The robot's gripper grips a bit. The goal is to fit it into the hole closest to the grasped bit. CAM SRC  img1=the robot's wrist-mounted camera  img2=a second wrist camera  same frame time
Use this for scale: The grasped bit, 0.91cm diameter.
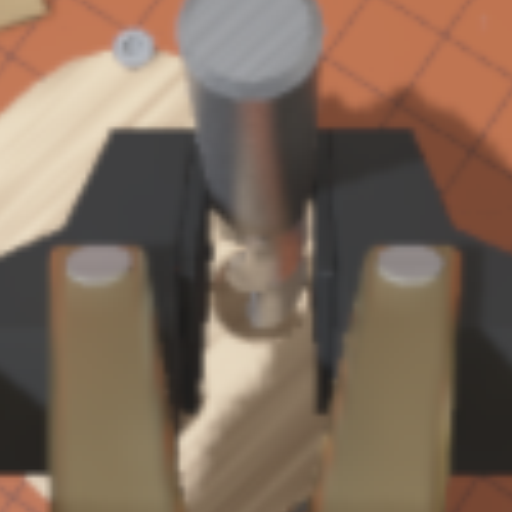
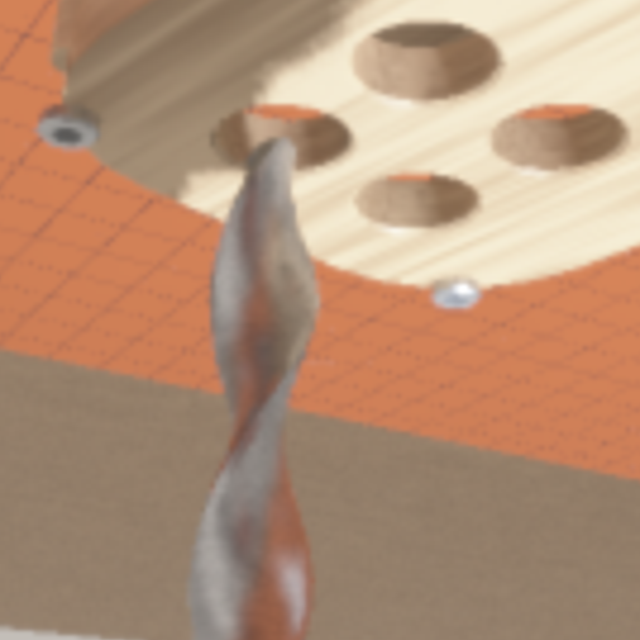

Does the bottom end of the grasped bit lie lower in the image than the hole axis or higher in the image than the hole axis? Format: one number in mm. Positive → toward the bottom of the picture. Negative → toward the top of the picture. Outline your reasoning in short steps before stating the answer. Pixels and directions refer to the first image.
Leading end at (268, 293), hole at (260, 293)
Gap along the axis ≈ 2.3 mm
Pushed straight in, it lands at (268, 296)
Its miss has a component of 3.5 px toward the bottom of the picture
Scale that way ≈ 8.02 px/mm
Offset = 3.5 / 8.02 = 0.4 mm
Answer: 0.4
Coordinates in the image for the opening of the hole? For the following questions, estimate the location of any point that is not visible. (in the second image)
(283, 142)
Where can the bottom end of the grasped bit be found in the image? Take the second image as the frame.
(270, 162)
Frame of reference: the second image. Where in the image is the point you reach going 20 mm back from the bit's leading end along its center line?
(260, 381)
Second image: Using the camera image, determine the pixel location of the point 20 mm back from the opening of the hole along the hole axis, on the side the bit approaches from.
(275, 356)
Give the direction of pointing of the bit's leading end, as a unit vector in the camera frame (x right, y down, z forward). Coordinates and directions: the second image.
[0.00, -0.85, 0.53]
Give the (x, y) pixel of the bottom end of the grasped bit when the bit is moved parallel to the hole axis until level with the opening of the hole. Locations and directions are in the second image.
(271, 140)
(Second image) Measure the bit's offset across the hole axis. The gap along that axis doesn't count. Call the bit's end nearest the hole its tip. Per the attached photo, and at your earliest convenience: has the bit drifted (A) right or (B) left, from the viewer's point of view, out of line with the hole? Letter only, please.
B
